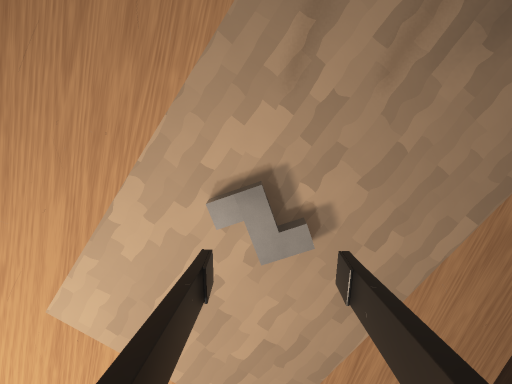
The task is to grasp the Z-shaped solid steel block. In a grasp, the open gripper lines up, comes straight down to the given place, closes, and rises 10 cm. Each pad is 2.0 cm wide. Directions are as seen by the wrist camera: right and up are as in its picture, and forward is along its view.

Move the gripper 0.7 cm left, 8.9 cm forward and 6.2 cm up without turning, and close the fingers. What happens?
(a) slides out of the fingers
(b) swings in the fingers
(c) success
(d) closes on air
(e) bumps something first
d
